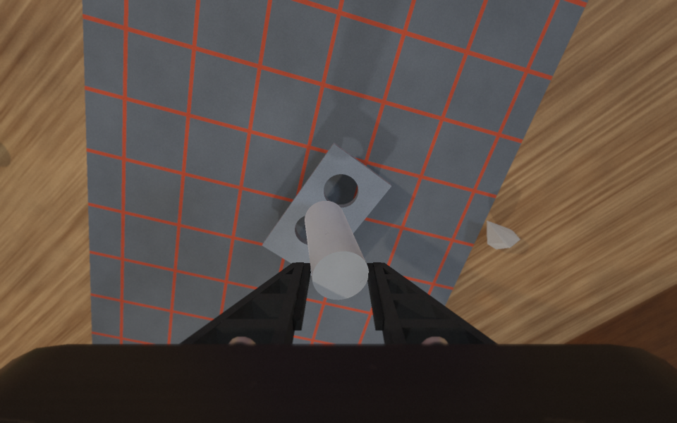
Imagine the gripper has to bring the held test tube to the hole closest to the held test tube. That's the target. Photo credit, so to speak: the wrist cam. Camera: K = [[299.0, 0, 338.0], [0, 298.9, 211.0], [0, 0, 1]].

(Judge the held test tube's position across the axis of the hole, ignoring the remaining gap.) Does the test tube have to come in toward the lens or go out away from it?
in
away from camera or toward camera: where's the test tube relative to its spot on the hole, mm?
away from camera, 5.5 mm
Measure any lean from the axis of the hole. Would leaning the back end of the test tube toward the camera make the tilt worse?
No
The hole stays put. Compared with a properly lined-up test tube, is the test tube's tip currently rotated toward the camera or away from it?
The tip is rotated 2° toward the camera.
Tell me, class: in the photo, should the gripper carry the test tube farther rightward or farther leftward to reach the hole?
It should carry it farther rightward.
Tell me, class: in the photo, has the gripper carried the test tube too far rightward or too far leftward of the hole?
It has carried it too far leftward.
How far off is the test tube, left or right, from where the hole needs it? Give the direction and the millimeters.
7.8 mm left
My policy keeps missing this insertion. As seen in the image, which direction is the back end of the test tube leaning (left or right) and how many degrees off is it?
Right, 9 degrees
